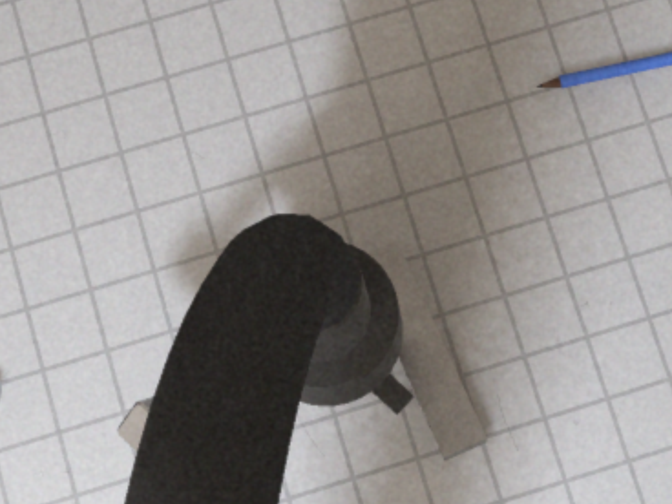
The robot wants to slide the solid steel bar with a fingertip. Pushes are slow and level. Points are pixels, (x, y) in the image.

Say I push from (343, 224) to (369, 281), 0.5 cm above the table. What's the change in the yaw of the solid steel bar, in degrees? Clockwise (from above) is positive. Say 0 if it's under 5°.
0
